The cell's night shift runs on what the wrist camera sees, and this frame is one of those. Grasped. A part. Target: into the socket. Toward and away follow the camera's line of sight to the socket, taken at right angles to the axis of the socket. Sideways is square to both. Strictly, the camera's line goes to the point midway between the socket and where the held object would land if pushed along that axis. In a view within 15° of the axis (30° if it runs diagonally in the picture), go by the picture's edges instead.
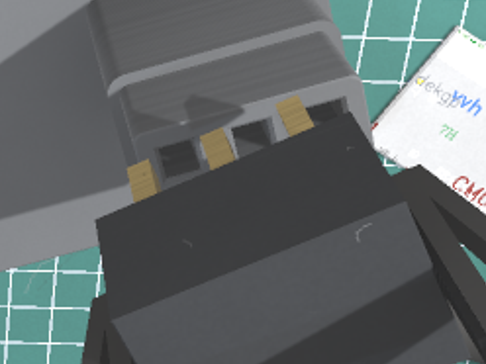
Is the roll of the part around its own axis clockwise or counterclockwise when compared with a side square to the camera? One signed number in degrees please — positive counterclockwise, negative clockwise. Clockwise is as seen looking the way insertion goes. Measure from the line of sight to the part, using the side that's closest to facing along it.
5

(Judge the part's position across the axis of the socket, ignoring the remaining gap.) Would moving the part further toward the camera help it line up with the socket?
No

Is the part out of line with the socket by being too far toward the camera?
Yes

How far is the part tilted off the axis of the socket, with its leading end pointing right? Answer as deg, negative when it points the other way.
1

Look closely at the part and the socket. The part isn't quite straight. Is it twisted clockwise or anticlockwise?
anticlockwise
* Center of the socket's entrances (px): (260, 172)
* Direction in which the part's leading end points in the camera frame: [0.00, -0.41, 0.91]
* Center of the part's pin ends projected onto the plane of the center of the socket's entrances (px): (217, 141)
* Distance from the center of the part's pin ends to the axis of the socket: 9.5 mm
